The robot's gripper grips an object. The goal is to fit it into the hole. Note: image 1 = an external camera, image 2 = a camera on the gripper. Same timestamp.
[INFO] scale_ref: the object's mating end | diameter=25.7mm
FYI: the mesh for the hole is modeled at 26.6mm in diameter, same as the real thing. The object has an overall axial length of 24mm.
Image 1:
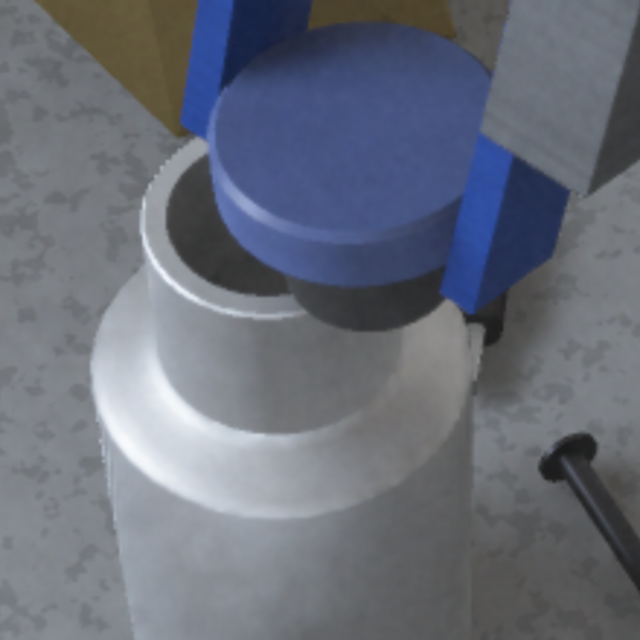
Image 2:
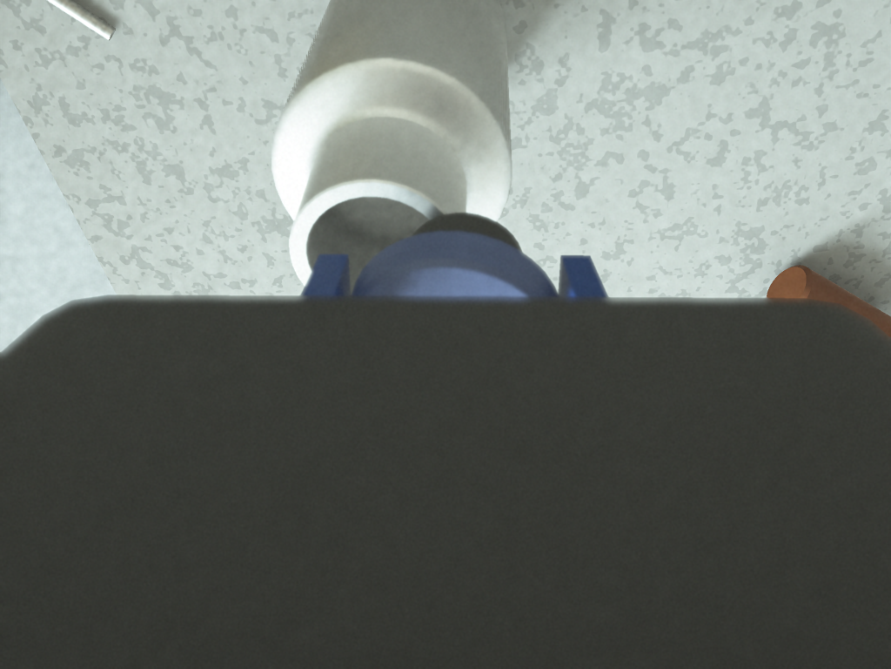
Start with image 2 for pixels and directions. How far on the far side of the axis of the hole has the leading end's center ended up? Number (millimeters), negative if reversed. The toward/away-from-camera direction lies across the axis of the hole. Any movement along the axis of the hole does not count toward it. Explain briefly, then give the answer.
Image 2: leading end at [464, 263], hole at [376, 257]
Image 1: leading end at [373, 265], hole at [270, 214]
Let g be the gap along the axis, d the offset away from image 2's camera, and s the offset to the right in image 2
s ≈ 16.3 mm
In image 2 it looks -2.0 mm out along the axis: 0.6 g + 0.8 d - 0.07 s = -2.0
In image 1 it looks -7.0 mm out along the axis: 0.66 g - 0.48 d - 0.58 s = -7.0
Solving: g = 1.9 mm, d = -2.5 mm
So: -2.5
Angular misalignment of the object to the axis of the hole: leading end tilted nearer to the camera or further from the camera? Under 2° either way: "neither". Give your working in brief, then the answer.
If it were straight, the object would be seen about 37° from end-on
It's seen about 37° from end-on
Its rear end leans 37 - 37 = 0°
So: neither
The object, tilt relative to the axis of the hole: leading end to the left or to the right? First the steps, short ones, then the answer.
Leading end at [464, 263]
10 mm back along its center line: [459, 297]
If it were straight, that would be at [463, 297]
The difference has a component of 3.6 px to the left
At about 5.7 px/mm, that's 3.6 / 5.7 = 0.6 mm
Its rear end leans asin(0.6 / 10) = 3° that way, so its leading end points to the right
So: Right
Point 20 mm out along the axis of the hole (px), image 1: [261, 103]
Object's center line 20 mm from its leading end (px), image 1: [360, 149]
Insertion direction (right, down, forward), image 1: [-0.01, 0.48, 0.88]
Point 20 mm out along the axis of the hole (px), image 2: [363, 327]
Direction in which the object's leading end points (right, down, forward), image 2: [0.11, -0.66, 0.74]
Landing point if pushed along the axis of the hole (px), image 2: [464, 256]
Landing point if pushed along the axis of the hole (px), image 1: [373, 275]
